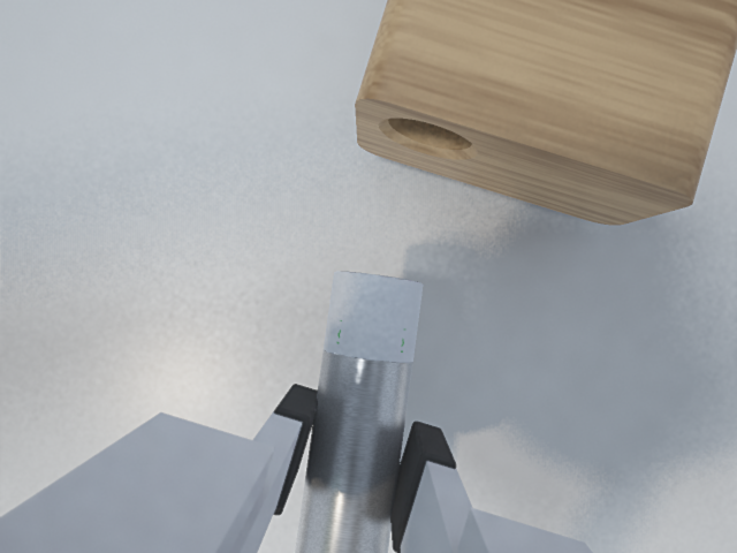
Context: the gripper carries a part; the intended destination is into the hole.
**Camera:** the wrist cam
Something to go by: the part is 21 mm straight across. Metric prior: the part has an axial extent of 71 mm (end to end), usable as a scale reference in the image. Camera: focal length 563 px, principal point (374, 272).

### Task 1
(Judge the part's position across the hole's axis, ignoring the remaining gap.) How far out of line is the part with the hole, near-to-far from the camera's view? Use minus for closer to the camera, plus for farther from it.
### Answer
-11.0 mm
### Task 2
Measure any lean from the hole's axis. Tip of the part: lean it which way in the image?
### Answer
Right
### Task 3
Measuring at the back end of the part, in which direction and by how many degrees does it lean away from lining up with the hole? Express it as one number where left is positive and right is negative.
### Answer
-9°
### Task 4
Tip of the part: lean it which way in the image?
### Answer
Right
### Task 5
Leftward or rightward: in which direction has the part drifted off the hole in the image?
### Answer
Leftward
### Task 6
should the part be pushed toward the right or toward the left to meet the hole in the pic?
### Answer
toward the right
